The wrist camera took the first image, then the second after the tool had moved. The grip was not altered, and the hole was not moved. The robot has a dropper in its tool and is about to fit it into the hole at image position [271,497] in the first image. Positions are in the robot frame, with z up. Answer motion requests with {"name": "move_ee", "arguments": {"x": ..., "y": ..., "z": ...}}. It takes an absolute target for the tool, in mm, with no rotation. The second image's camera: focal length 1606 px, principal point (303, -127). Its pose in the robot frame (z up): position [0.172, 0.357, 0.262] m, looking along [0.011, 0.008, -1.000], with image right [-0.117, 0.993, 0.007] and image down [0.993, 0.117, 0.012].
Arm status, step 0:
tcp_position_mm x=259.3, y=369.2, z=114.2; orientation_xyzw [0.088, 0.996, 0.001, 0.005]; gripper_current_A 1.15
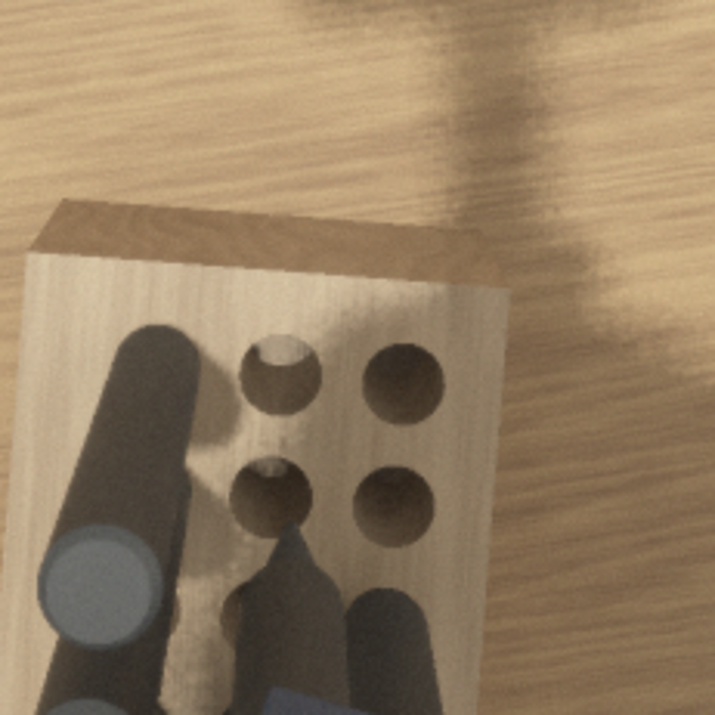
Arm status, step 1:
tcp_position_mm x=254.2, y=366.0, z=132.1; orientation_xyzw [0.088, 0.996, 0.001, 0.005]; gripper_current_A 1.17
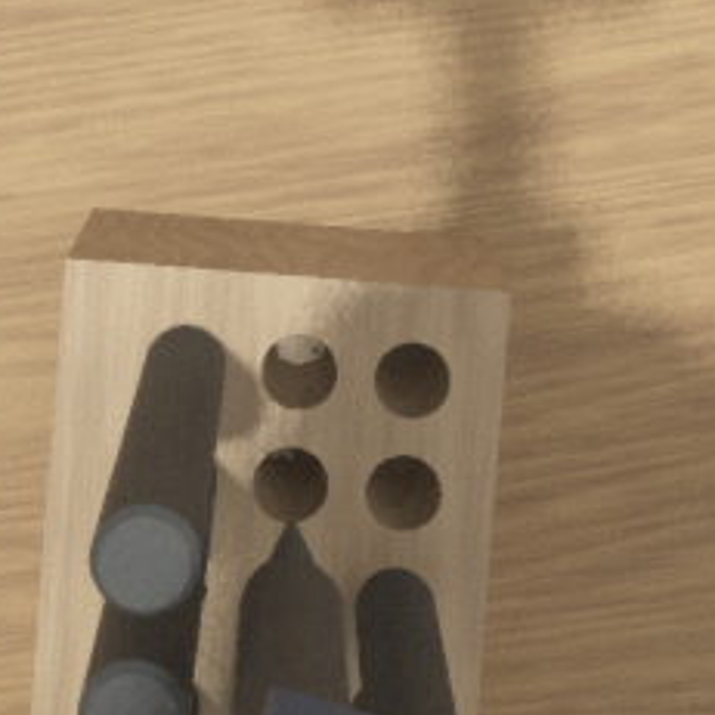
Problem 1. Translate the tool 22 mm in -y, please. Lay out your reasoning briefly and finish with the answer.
Now at x=254.2, y=366.0, z=132.1
Move by x=0.0, y=-22.0, z=0.0
x: 254.2 + 0.0 = 254.2
y: 366.0 - 22.0 = 344.0
z: 132.1 + 0.0 = 132.1
Final answer: {"name": "move_ee", "arguments": {"x": 254.2, "y": 344.0, "z": 132.1}}
